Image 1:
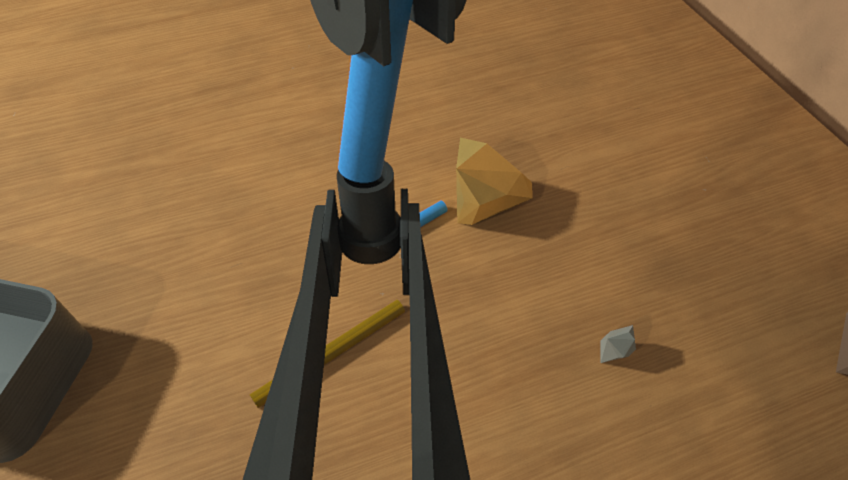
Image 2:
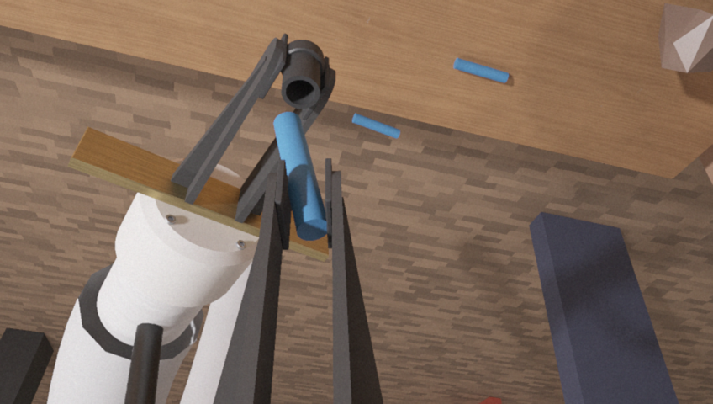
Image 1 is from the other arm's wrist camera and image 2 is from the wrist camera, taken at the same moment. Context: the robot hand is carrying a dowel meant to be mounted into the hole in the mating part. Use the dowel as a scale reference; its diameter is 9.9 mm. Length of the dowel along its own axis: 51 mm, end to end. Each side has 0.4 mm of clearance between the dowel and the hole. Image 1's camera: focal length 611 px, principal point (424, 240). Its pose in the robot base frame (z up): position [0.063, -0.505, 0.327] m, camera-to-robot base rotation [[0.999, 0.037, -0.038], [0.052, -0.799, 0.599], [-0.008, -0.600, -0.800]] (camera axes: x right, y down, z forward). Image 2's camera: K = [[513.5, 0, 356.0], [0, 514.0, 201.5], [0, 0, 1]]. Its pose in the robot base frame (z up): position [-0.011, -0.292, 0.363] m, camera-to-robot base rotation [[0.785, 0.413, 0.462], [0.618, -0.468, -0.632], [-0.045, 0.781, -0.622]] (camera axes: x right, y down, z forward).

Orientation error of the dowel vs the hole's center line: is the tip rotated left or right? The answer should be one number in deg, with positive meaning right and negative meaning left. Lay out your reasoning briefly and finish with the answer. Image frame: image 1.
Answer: Tip at (360, 169)
20 mm back along its center line: (372, 88)
If it were straight, that would be at (352, 91)
The difference has a component of 19.8 px right
At about 4.96 px/mm, that's 19.8 / 4.96 = 4.0 mm
Its tail end leans asin(4.0 / 20) = 12° that way, so its tip points left
Answer: -12
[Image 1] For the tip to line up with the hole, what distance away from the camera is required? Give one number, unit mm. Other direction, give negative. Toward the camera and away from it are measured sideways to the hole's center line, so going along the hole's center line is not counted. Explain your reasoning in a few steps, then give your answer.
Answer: Image 1: tip at (360, 169), hole at (365, 174)
Image 2: tip at (287, 123), hole at (300, 92)
Let g be the gap along the axis, d the offset away from image 1's camera, and s the offset to the right in image 1
s ≈ -1.0 mm
In image 1 it looks 1.2 mm out along the axis: 0.78 g + 0.63 d = 1.2
In image 2 it looks 11.1 mm out along the axis: 0.55 g - 0.78 d + 0.29 s = 11.1
Solving: g = 8.5 mm, d = -8.6 mm
Answer: 8.6
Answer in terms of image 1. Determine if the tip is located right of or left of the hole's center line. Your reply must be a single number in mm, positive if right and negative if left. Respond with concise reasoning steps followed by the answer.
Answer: Tip at (360, 169), hole at (365, 174)
Gap along the axis ≈ 8.5 mm
Pushed straight in, it lands at (362, 197)
Its miss has a component of 4.4 px left
Scale that way ≈ 4.2 px/mm
Offset = 4.4 / 4.2 = 1.0 mm
Answer: -1.0
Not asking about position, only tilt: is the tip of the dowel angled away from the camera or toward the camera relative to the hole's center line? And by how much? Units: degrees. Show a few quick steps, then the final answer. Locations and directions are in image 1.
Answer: Tip at (360, 169)
20 mm back along its center line: (372, 88)
If it were straight, that would be at (352, 91)
The difference has a component of 2.7 px away from the camera
At about 2.65 px/mm, that's 2.7 / 2.65 = 1.0 mm
Its tail end leans asin(1.0 / 20) = 3° that way, so its tip points toward the camera
Answer: toward, 3°
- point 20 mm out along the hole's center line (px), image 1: (358, 103)
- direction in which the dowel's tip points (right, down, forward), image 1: [-0.19, 0.74, 0.64]
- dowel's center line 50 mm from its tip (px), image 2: (312, 228)
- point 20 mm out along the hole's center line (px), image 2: (298, 126)
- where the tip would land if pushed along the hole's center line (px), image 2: (288, 109)
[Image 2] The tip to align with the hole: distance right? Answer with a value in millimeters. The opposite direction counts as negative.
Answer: 3.8
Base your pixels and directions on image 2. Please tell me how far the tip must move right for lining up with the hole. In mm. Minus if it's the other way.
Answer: 3.8
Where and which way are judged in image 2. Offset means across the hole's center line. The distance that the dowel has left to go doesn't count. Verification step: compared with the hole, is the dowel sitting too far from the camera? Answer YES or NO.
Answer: YES
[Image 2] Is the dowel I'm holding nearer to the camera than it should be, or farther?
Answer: It's farther than it should be.
